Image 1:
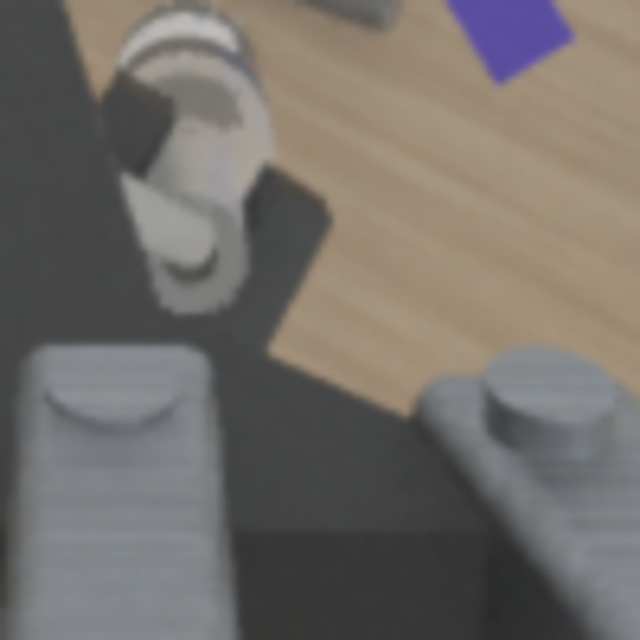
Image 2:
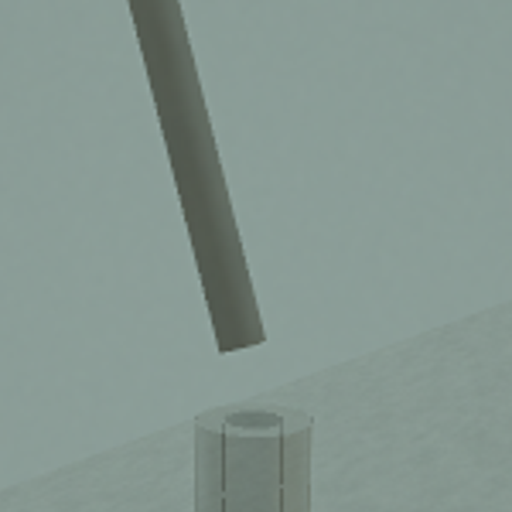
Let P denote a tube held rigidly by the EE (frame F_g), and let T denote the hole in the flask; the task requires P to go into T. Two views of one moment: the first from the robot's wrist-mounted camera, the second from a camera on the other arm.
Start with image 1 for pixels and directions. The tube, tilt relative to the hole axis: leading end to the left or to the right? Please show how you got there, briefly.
Leading end at (189, 240)
20 mm back along its center line: (148, 219)
If it were straight, that would be at (189, 287)
The difference has a component of 40.7 px to the left
At about 12.71 px/mm, that's 40.7 / 12.71 = 3.2 mm
Its rear end leans asin(3.2 / 20) = 9° that way, so its leading end points to the right
So: Right
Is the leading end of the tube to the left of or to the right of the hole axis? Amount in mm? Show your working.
Leading end at (189, 240), hole at (188, 253)
Gap along the axis ≈ 6.2 mm
Pushed straight in, it lands at (189, 227)
Its miss has a component of 1.2 px to the right
Scale that way ≈ 11.37 px/mm
Offset = 1.2 / 11.37 = 0.1 mm
So: Right, 0.1 mm
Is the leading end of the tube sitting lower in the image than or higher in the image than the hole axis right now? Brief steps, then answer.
Leading end at (189, 240), hole at (188, 253)
Gap along the axis ≈ 6.2 mm
Pushed straight in, it lands at (189, 227)
Its miss has a component of 26.4 px toward the top of the picture
Scale that way ≈ 11.73 px/mm
Offset = 26.4 / 11.73 = 2.3 mm
So: Higher
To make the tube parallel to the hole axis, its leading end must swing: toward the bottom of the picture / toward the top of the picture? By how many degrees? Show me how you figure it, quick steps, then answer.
Leading end at (189, 240)
20 mm back along its center line: (148, 219)
If it were straight, that would be at (189, 287)
The difference has a component of 64.7 px toward the top of the picture
At about 13.13 px/mm, that's 64.7 / 13.13 = 4.9 mm
Its rear end leans asin(4.9 / 20) = 14° that way, so its leading end points toward the bottom of the picture
So: Up, 14 degrees
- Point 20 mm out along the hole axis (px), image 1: (188, 300)
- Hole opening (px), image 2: (253, 419)
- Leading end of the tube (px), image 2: (242, 346)
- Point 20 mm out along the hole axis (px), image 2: (257, 194)
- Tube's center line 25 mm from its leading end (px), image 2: (171, 71)
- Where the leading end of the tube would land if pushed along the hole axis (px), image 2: (241, 413)
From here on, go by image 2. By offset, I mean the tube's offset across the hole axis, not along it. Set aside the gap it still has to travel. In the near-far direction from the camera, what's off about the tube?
It's too far from the camera.
